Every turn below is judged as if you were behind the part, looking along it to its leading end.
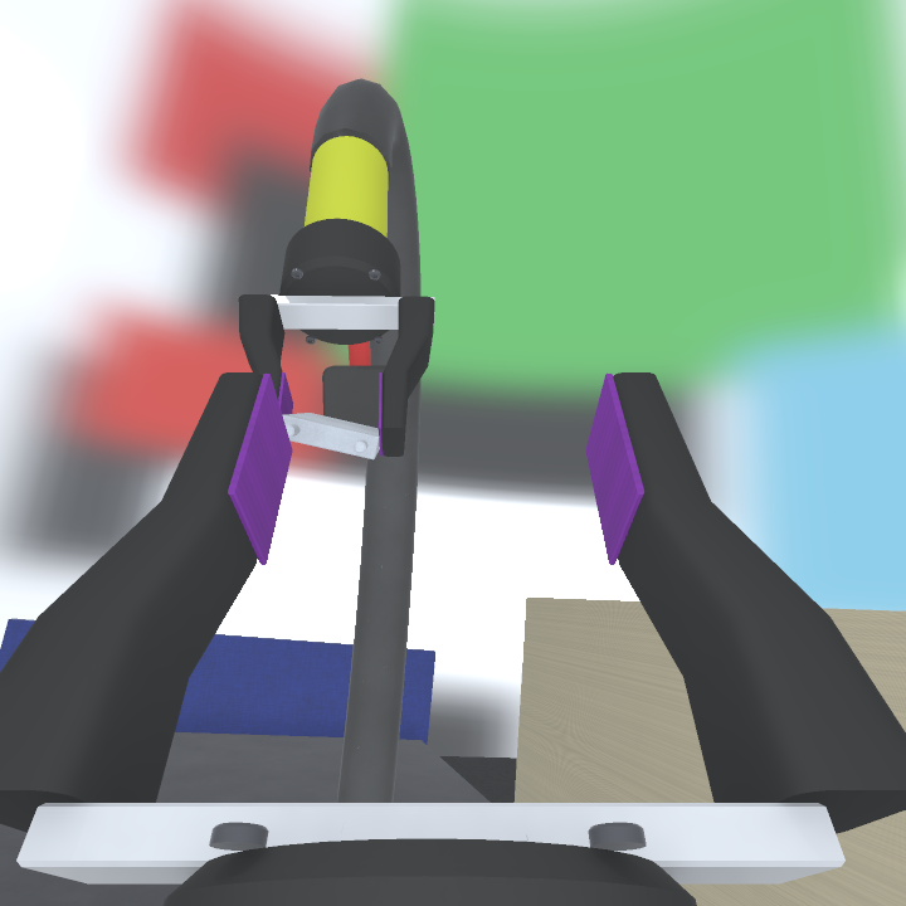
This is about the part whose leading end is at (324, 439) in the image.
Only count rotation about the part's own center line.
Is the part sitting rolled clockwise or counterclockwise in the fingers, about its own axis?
Counterclockwise
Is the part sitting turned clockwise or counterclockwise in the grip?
Counterclockwise
